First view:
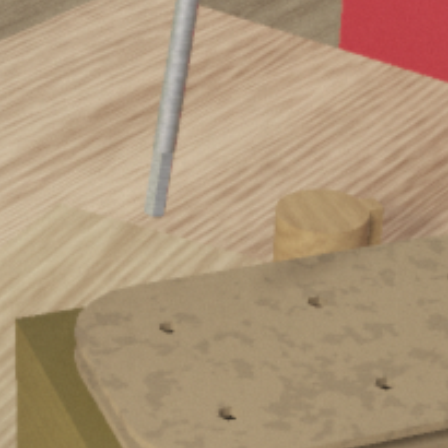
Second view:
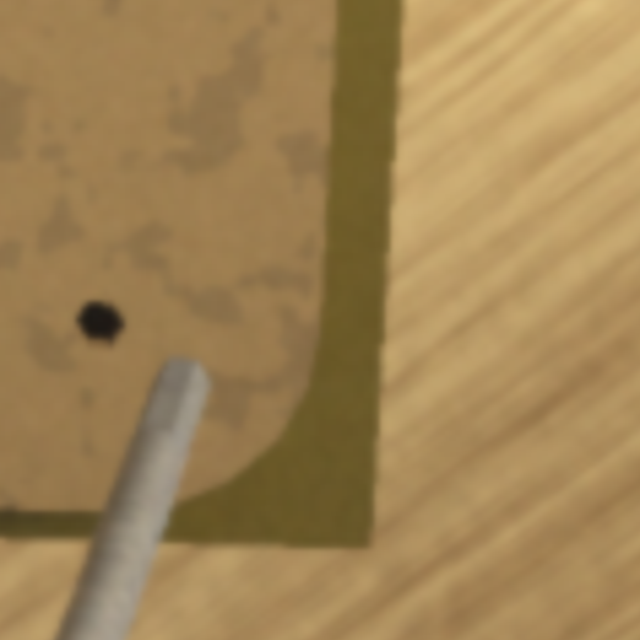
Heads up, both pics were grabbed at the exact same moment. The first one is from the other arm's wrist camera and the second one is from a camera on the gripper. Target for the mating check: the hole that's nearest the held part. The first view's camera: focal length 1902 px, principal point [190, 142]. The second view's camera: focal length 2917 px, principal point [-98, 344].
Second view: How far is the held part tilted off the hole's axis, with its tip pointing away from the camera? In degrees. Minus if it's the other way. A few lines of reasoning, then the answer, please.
If it were straight, the held part would be seen about 21° from end-on
It's seen about 26° from end-on
Its tail end leans 26 - 21 = 5° away from the camera, so its tip points toward the camera
So: -5
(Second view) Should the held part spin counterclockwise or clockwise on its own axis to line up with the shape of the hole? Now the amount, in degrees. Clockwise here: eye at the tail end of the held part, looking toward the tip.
Hard to tell from this view: somewhere between 7 degrees clockwise and 21 degrees counterclockwise. A closer look or another angle would help.
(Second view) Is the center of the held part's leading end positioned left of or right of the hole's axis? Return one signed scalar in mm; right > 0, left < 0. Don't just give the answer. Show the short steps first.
Tip at [182, 379], hole at [99, 324]
Gap along the axis ≈ 23.2 mm
Pushed straight in, it lands at [178, 252]
Its miss has a component of 78.8 px right
Scale that way ≈ 15.28 px/mm
Offset = 78.8 / 15.28 = 5.2 mm
So: 5.2
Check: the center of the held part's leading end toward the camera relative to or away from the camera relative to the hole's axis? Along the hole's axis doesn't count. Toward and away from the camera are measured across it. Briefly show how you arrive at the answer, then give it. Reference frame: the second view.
The second view: tip at [182, 379], hole at [99, 324]
The first view: tip at [153, 213], hole at [170, 327]
Let g be the gap along the axis, d the offset away from the second view's camera, and s the offset to the right in the second view
s ≈ 5.2 mm
In the second view it looks 3.0 mm out along the axis: 0.34 g + 0.94 d - 0.04 s = 3.0
In the first view it looks 16.2 mm out along the axis: 0.85 g + 0.49 d - 0.2 s = 16.2
Solving: g = 23.1 mm, d = -5.0 mm
So: Toward
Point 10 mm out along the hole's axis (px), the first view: [171, 270]
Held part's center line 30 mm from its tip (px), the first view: [185, 14]
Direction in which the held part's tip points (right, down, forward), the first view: [-0.15, 0.93, 0.32]
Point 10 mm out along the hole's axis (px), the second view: [97, 378]
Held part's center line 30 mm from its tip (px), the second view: [92, 633]
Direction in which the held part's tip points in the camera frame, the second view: [0.23, -0.41, 0.88]
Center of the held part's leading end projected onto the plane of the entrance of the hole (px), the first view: [150, 350]
